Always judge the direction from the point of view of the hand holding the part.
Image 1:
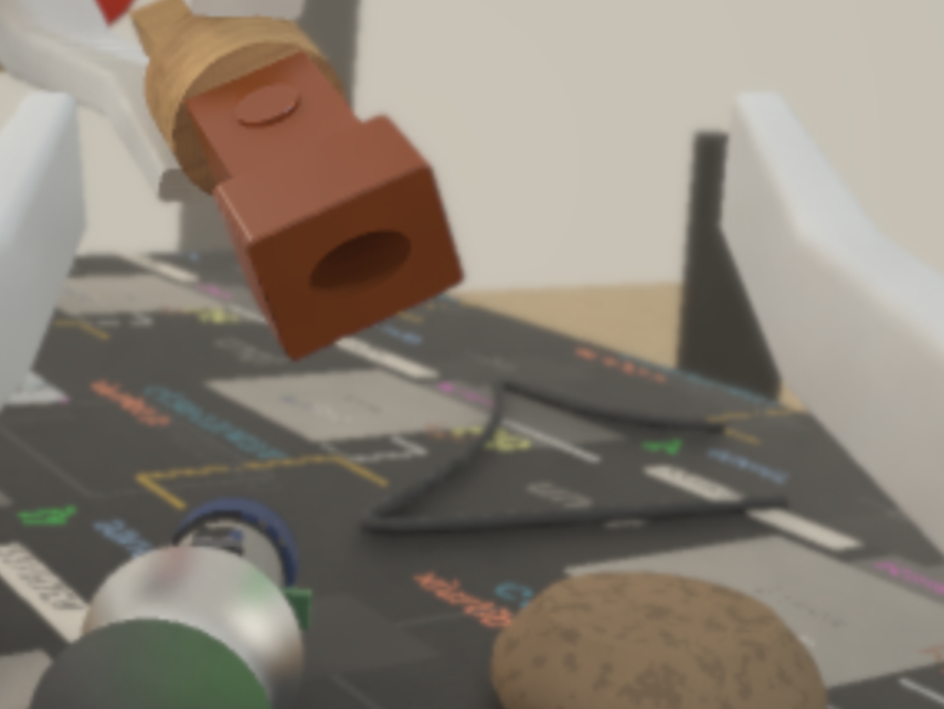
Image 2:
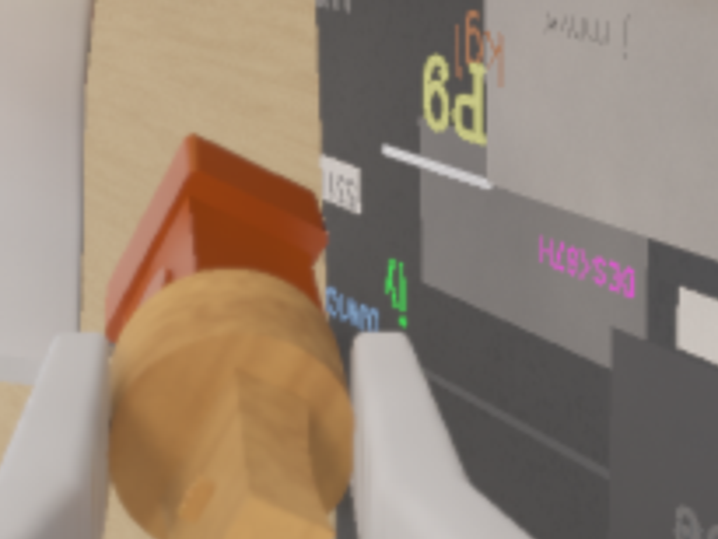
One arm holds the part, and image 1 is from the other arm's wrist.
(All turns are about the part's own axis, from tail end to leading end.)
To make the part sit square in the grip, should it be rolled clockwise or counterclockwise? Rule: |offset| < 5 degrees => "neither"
counterclockwise
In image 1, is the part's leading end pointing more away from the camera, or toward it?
toward
